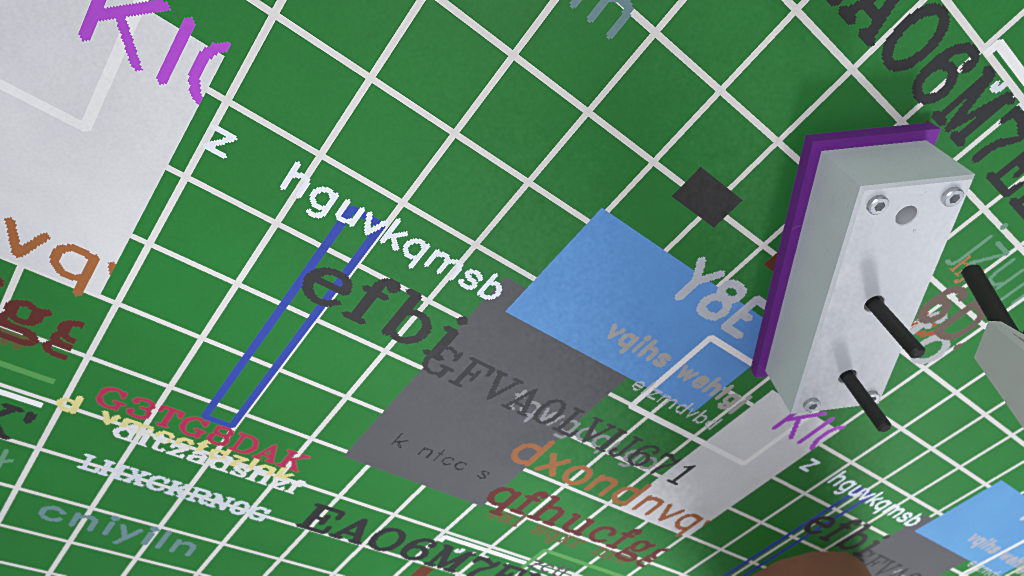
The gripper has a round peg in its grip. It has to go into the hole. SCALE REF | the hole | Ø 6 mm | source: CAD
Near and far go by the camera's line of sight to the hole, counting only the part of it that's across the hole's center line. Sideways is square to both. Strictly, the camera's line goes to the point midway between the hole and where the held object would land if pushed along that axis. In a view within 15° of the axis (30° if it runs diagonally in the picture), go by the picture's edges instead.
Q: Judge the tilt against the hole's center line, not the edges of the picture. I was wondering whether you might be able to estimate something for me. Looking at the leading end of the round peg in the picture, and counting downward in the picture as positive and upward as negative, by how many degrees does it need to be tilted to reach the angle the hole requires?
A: +14°

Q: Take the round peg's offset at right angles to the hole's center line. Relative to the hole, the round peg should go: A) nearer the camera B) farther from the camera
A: A

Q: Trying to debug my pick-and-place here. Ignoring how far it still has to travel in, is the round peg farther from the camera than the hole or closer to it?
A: Farther
